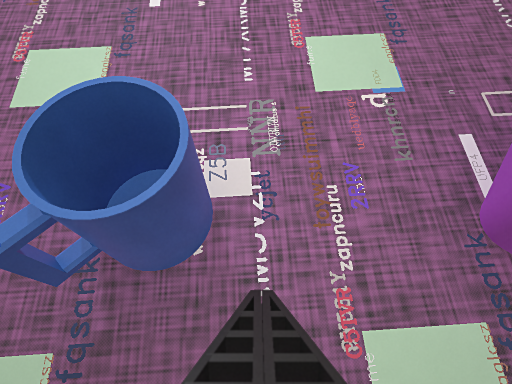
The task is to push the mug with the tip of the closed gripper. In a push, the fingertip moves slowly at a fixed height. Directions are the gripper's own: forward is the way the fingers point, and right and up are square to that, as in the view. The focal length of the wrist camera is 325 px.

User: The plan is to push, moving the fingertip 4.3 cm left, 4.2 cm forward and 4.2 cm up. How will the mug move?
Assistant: It slides, and turns counterclockwise by about 15° (seen from above).

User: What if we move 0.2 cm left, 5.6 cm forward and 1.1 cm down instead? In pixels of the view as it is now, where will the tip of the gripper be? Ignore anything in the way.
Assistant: [257, 255]

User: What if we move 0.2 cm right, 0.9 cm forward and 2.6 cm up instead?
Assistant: [267, 233]

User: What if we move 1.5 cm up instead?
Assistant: [261, 268]

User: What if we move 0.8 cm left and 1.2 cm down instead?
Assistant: [243, 324]

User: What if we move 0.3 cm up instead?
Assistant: [261, 294]

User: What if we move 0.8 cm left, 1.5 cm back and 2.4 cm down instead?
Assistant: [240, 377]

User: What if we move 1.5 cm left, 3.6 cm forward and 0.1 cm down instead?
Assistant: [230, 258]

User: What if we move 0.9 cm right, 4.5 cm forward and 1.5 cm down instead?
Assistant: [276, 271]
